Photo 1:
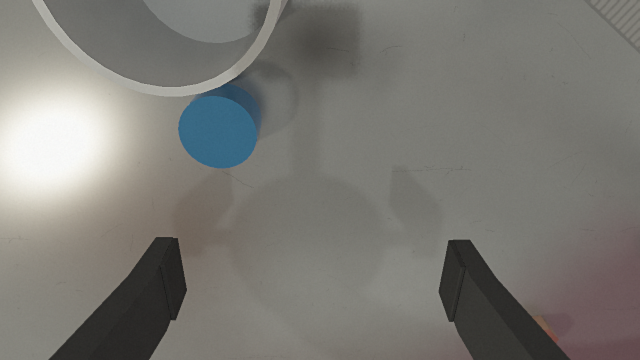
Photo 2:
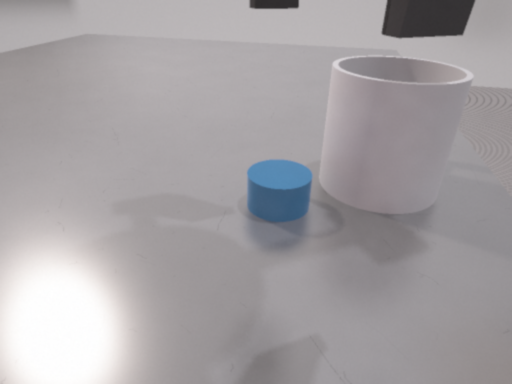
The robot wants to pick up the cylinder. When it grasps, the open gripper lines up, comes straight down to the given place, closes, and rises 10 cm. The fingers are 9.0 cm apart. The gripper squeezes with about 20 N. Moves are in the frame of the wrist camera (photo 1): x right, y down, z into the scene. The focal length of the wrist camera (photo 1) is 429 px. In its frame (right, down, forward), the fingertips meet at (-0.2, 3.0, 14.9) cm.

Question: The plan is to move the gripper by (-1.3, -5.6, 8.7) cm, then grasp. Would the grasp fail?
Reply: Yes.

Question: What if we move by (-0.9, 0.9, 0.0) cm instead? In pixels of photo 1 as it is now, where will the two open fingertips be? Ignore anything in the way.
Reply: (156, 289) and (416, 291)

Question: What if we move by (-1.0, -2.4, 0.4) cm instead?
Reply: (158, 195) and (411, 197)

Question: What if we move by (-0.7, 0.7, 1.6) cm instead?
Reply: (178, 274) and (413, 276)

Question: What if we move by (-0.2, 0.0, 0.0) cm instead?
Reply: (178, 264) and (438, 266)

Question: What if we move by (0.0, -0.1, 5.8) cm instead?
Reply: (221, 238) and (408, 239)
